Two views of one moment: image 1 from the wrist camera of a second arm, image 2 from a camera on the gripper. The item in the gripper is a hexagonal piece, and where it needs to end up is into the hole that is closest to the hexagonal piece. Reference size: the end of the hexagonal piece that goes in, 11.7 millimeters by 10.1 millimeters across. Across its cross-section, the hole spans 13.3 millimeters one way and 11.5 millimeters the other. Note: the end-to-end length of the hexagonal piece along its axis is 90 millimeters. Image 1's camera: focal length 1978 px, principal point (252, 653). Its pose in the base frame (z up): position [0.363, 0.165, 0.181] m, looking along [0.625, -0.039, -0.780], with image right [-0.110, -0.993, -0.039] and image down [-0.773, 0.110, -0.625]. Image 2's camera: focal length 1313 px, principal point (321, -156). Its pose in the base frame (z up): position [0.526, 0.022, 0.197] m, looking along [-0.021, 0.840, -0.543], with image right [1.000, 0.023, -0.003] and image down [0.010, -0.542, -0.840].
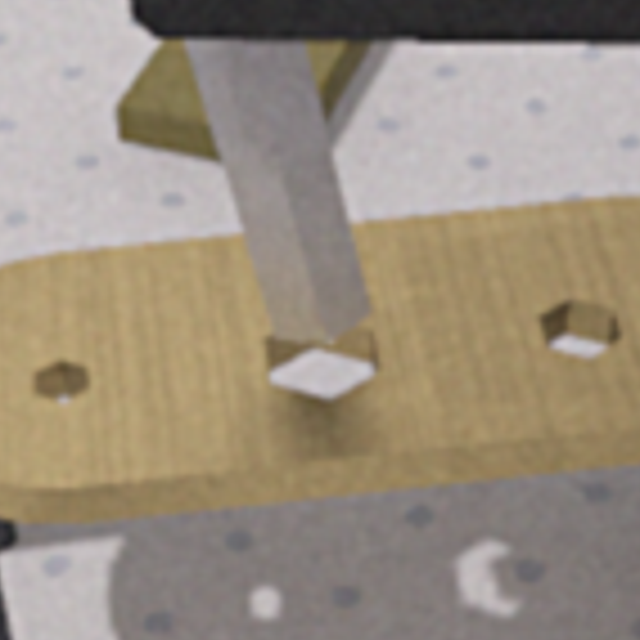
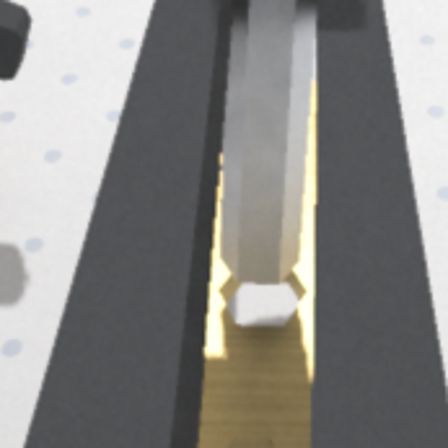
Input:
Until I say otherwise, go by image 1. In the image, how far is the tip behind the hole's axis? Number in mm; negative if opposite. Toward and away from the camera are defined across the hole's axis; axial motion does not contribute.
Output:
-0.3
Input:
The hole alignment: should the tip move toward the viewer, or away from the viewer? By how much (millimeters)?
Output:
Away, 0.3 mm
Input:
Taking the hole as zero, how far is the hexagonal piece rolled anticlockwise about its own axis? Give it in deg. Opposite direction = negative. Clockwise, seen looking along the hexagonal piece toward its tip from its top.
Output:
1
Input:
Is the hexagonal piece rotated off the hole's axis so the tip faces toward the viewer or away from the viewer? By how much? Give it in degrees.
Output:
Toward, 2°
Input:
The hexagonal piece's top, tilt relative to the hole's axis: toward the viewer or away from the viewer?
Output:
Away
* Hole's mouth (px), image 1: (321, 353)
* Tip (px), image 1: (321, 313)
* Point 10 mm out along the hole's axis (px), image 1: (320, 280)
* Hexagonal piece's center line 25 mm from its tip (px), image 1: (264, 107)
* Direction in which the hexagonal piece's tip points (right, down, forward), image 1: [0.23, 0.64, 0.74]
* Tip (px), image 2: (259, 263)
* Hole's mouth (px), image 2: (262, 290)
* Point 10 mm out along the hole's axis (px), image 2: (260, 244)
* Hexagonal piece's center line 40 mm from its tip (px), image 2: (272, 17)
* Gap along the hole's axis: 5.9 mm
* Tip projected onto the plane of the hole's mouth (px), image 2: (260, 290)
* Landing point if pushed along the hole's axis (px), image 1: (321, 356)
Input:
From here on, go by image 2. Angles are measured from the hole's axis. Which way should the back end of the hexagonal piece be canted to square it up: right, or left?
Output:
It should be canted left.
